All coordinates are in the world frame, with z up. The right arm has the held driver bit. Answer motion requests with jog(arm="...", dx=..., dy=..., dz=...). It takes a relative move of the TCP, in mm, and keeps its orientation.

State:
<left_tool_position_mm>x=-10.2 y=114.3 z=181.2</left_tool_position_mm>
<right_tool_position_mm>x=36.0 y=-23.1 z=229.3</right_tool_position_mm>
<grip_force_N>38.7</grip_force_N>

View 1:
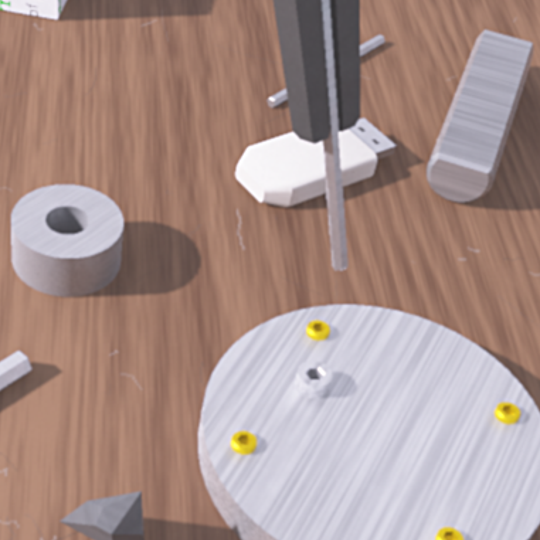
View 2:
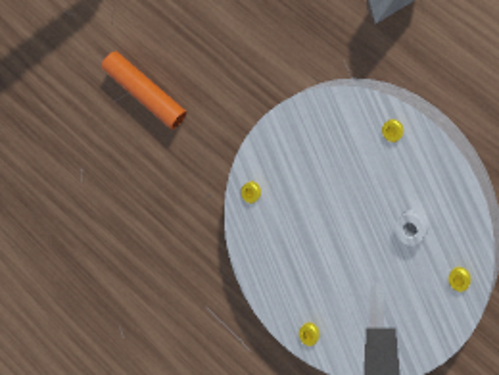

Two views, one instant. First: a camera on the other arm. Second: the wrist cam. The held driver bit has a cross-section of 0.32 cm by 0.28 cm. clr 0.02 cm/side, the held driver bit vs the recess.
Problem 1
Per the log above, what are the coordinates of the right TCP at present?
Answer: x=36.0 y=-23.1 z=229.3
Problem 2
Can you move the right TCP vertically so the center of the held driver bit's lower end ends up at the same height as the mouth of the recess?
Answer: jog(arm="right", dx=0.0, dy=0.0, dz=-28.9)
